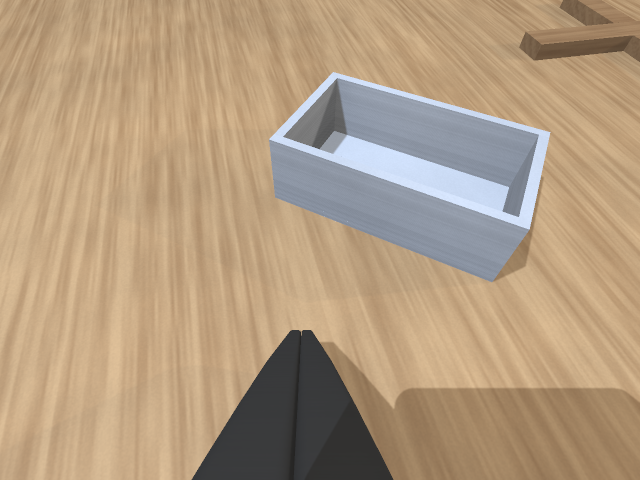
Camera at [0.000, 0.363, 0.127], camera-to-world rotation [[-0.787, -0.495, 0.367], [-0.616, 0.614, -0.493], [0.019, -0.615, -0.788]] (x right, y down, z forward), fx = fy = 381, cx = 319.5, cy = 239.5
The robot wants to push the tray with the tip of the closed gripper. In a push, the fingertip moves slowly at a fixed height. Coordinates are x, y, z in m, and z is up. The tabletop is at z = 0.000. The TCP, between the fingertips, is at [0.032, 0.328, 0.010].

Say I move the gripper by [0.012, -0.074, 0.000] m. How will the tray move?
It slides along with almost no turn.
